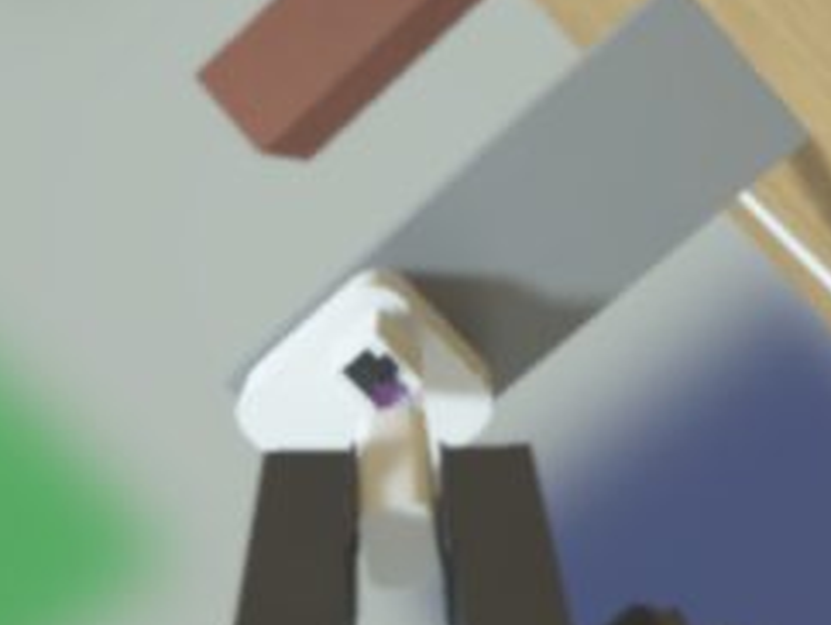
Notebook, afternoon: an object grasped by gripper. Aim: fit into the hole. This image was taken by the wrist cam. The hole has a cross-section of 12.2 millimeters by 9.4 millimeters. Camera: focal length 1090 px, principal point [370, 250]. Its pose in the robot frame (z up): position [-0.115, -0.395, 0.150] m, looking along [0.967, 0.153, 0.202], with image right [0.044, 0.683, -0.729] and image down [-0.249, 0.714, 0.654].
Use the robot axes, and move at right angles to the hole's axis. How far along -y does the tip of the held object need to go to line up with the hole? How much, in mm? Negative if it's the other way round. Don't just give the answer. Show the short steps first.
Move right ≈ -4.7 mm, along [0.00, 0.74, -0.68]
Move to the far side ≈ -1.1 mm, along [0.00, 0.68, 0.74]
y: -4.7 × 0.74 + -1.1 × 0.68 = -4.2 mm
So: 4.2
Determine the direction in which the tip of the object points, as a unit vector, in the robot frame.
[1.00, -0.06, -0.01]
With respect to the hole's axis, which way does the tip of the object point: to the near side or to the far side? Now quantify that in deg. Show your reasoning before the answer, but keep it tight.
If it were straight, the object would be seen about 23° from end-on
It's seen about 25° from end-on
Its rear end leans 25 - 23 = 2° to the far side, so its tip points to the near side
So: 2° to the near side
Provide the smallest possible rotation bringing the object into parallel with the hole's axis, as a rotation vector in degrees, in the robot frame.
[0, 0, 3]
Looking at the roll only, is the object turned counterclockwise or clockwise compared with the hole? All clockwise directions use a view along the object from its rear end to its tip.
Clockwise
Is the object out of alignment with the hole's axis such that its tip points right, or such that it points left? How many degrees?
2° left
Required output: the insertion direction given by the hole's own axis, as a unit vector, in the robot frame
[1.00, 0.00, 0.00]
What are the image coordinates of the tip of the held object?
[396, 409]
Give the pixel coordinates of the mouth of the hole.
[374, 380]
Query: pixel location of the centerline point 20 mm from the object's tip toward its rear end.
[397, 458]
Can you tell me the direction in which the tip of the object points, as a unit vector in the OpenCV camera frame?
[0.01, -0.29, 0.96]
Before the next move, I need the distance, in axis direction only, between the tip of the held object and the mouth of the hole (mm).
11.4
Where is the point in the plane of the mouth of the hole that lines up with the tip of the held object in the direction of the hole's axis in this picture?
[397, 387]
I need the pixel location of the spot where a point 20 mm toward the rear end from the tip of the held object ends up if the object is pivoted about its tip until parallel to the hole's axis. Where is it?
[393, 454]
